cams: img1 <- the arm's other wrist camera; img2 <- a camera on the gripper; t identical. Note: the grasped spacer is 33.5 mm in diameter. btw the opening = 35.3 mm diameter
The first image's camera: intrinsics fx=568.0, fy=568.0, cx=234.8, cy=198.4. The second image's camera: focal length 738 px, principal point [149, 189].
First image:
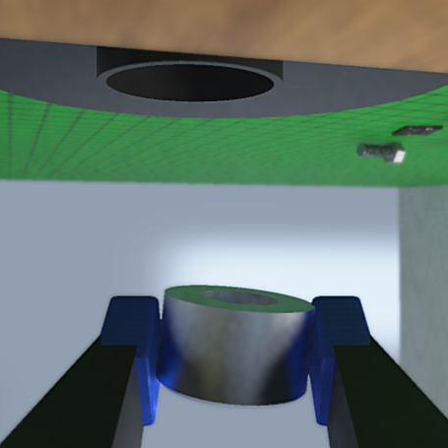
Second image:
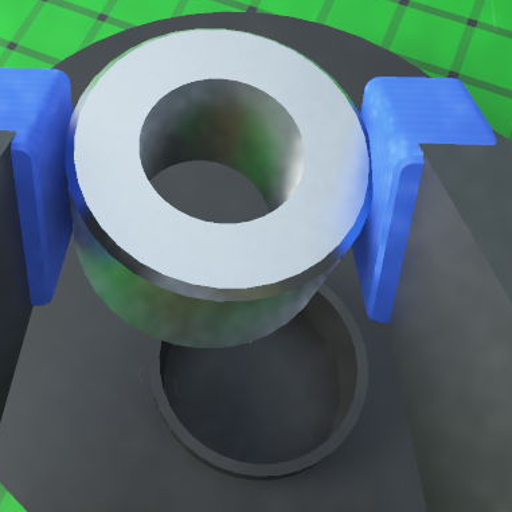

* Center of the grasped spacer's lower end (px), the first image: [239, 297]
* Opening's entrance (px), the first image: [191, 85]
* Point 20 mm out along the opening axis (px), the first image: [190, 179]
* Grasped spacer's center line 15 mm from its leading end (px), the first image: [232, 364]
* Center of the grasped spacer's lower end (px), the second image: [202, 220]
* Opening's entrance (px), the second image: [257, 360]
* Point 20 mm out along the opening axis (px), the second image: [266, 329]
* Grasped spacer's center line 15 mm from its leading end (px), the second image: [217, 165]
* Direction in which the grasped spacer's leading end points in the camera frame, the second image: [-0.04, 0.45, 0.89]
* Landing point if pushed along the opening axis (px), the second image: [201, 321]
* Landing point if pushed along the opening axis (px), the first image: [239, 92]

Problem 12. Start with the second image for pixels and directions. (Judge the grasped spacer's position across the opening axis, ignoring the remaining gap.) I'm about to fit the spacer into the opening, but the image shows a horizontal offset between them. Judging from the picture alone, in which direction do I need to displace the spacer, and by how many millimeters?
Right, 11.0 mm.

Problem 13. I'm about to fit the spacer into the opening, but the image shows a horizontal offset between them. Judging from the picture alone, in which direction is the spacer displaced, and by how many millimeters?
Left, 11.0 mm.

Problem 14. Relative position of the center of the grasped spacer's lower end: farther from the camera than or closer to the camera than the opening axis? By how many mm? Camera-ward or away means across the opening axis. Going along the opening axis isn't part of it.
Farther, 5.3 mm

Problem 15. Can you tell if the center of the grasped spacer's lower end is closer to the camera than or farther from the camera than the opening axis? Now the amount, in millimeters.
Farther, 5.3 mm

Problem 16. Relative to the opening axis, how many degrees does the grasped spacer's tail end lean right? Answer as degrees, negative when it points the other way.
6

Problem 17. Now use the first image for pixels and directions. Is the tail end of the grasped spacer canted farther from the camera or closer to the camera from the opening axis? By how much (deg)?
Farther, 1°

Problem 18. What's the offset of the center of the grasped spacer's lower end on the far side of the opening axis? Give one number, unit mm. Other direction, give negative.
6.2

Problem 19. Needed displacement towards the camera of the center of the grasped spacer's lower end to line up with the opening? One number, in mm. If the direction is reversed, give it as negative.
6.2
